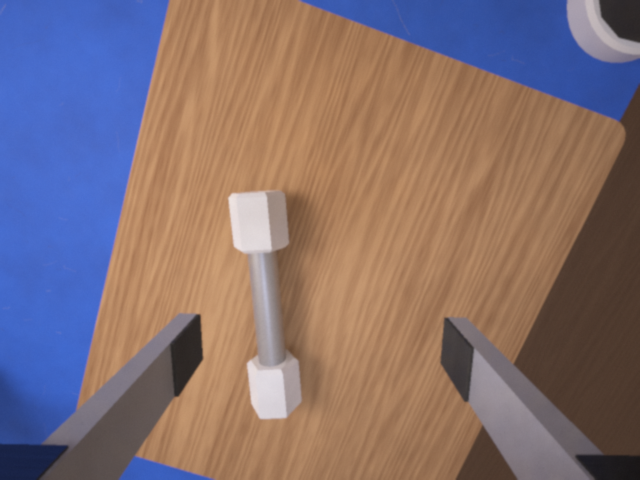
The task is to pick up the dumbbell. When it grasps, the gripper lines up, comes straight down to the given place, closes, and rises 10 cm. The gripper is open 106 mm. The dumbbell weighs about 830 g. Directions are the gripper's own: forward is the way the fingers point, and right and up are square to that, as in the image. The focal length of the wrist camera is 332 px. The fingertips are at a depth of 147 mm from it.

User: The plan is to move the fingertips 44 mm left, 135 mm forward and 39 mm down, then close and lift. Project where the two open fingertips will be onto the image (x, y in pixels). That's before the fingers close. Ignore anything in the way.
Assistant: (210, 302) and (332, 304)

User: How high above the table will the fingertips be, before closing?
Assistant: 15 mm

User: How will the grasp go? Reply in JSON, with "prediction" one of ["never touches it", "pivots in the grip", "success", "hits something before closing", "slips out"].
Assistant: {"prediction": "success"}

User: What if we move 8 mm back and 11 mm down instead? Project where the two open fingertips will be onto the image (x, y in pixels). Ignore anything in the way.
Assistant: (196, 369) and (446, 373)

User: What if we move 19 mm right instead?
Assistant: (244, 337) and (484, 340)

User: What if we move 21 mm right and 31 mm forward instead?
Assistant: (261, 309) and (460, 312)

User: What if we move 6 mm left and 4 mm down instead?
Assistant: (189, 344) and (427, 348)

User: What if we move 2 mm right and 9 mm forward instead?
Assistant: (213, 327) and (439, 331)

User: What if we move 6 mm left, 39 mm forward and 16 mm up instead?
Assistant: (216, 276) and (409, 279)

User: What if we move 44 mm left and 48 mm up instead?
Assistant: (91, 227) and (345, 230)

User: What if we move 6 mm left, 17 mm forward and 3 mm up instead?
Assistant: (202, 313) and (418, 316)
